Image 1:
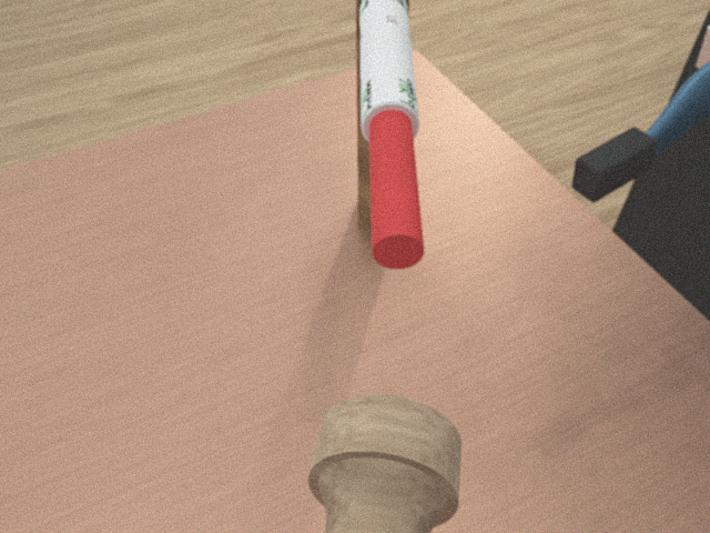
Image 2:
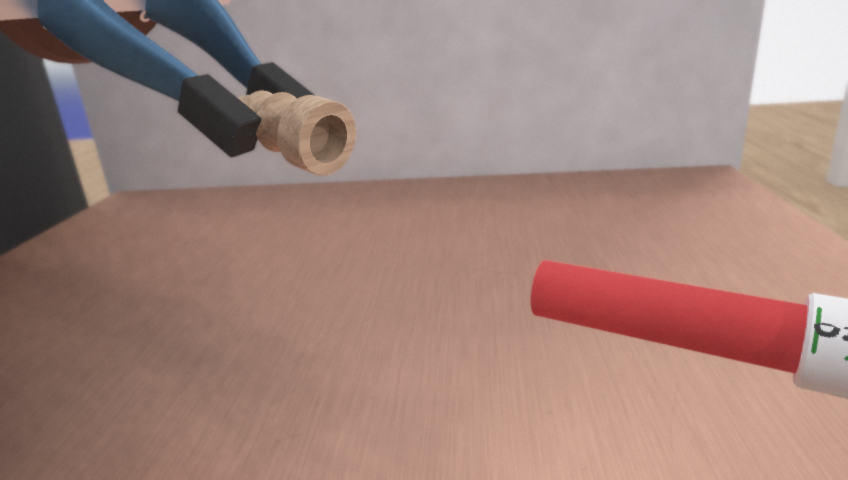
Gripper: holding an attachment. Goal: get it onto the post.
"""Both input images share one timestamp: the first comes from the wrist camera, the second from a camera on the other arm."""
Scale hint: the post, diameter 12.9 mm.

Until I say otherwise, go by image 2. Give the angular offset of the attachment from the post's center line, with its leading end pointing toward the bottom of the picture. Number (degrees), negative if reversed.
11

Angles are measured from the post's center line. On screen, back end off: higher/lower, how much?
Higher, 11°

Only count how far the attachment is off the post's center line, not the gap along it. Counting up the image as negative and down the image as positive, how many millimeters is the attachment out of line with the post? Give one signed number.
-29 mm

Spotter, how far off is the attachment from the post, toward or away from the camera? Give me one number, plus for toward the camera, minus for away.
+7 mm

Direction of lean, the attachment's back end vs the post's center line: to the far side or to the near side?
Far side

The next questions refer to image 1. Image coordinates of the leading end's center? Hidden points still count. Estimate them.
(390, 436)

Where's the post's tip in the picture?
(398, 252)

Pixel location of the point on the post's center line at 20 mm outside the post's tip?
(402, 318)

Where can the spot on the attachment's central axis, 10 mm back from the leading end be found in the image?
(380, 501)

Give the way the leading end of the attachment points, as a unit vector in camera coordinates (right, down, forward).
[0.17, -0.66, 0.73]

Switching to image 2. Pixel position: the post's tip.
(540, 287)

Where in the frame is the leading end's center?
(329, 139)

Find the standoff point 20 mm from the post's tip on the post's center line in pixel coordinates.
(463, 272)

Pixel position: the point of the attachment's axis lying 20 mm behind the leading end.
(283, 123)

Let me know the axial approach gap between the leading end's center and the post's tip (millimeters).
62

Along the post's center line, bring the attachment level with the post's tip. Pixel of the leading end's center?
(551, 156)

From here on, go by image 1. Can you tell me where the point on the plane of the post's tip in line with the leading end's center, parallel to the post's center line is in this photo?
(379, 159)

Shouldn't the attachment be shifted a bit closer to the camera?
No

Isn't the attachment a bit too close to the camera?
Yes
